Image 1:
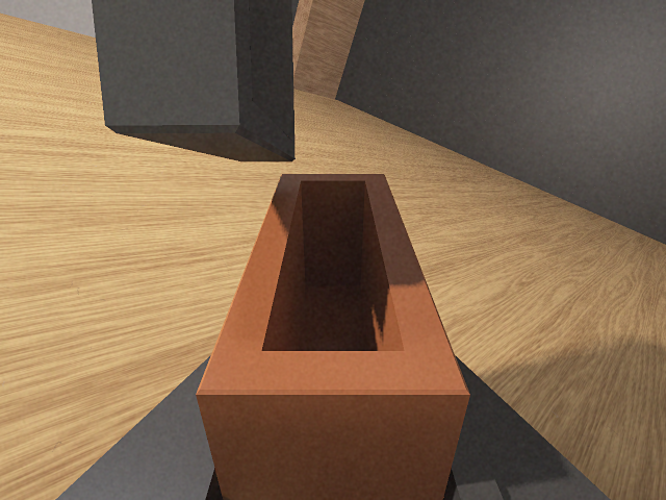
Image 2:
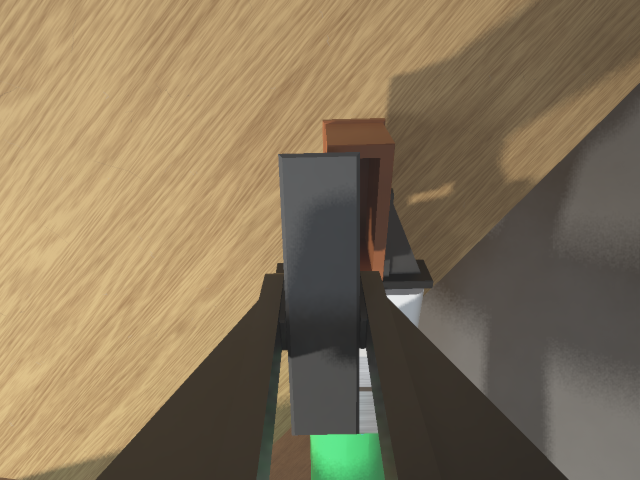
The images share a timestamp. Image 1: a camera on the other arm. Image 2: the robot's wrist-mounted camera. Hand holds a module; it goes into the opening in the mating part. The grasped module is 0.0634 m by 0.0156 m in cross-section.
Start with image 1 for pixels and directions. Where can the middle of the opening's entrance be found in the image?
(332, 233)
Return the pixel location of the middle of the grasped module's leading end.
(240, 153)
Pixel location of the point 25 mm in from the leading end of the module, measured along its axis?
(233, 16)
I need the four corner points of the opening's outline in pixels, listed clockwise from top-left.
(300, 180), (365, 180), (404, 351), (261, 351)
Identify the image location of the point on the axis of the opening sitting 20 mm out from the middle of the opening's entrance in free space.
(332, 132)
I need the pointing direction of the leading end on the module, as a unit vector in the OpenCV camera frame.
[0.00, 0.98, 0.18]
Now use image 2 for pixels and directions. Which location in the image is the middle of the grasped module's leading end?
(321, 224)
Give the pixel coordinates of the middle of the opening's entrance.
(358, 221)
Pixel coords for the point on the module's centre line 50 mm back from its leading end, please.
(322, 253)
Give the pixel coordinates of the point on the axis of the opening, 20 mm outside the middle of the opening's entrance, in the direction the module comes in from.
(362, 242)
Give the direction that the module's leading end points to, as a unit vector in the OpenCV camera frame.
[0.00, -0.23, 0.97]
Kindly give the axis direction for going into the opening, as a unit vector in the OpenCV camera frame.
[-0.01, -0.54, 0.84]
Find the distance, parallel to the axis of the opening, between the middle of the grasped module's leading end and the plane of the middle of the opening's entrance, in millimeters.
14.4 mm
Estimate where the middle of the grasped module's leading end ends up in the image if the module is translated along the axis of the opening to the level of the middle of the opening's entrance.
(321, 209)
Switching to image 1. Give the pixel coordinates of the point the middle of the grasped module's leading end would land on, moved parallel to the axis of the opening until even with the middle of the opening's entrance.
(248, 219)
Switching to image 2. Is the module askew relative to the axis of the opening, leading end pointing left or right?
left
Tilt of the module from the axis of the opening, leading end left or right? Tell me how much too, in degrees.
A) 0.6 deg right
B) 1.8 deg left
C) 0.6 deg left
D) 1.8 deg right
B
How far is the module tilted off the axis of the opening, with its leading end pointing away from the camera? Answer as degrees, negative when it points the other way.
18.9
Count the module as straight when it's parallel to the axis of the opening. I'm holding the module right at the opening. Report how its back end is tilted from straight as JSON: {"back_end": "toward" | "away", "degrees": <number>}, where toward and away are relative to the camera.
{"back_end": "toward", "degrees": 18.9}
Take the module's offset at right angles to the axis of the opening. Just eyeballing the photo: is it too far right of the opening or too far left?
It's too far left.
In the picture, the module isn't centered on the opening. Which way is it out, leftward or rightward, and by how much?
Leftward, 17.7 mm
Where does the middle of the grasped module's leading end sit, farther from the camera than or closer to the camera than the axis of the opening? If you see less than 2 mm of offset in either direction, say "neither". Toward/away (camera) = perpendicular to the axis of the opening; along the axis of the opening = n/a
closer
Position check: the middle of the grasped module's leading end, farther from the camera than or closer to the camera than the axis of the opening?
closer
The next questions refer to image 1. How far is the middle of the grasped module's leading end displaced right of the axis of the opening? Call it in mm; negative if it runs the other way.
-17.5
